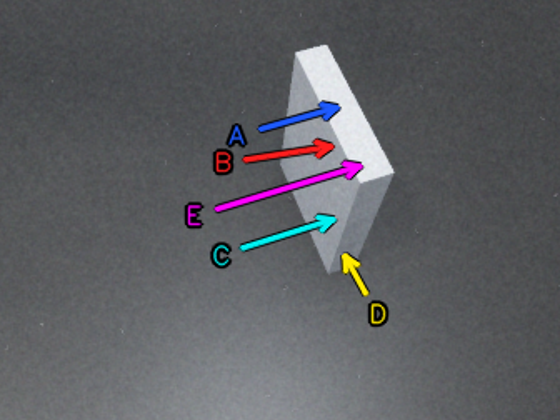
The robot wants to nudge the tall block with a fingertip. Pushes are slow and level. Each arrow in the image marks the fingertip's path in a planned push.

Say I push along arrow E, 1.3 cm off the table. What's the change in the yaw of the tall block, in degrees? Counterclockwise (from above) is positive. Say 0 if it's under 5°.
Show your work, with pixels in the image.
The push goes from [217, 209] to [359, 166].
In the image, it goes mostly right.
The center of mass is at [327, 167]. Projected to the push's height, it's at [318, 201].
The push's line passes above the center of mass.
Pushing right, above the center of mass, turns it clockwise.
Answer: -40
